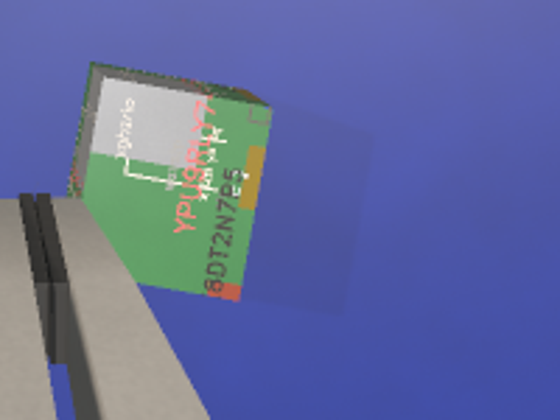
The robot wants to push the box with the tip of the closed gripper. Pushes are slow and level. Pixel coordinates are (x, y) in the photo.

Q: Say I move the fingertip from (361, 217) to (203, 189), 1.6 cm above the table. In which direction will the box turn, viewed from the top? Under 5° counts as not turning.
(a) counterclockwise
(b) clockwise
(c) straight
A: c
